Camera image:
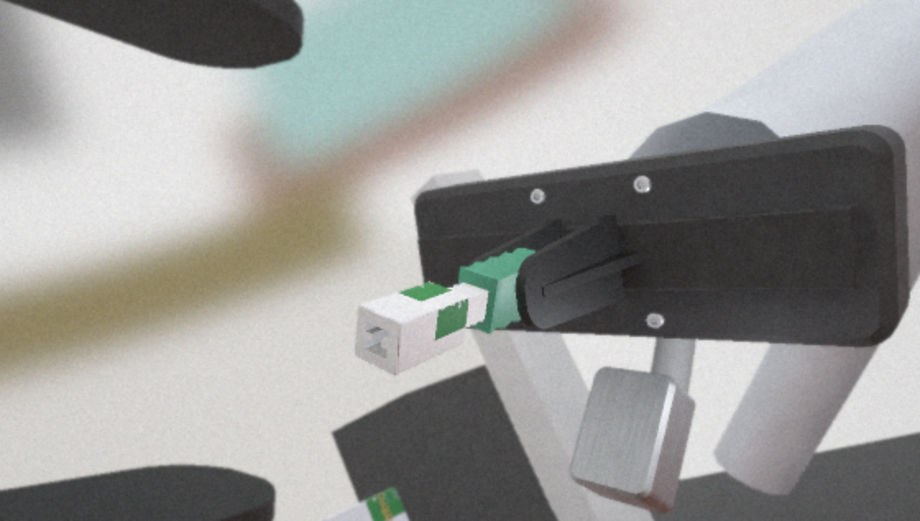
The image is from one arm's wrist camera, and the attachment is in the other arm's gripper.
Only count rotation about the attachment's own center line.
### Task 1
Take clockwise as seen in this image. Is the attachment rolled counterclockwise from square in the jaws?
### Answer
no
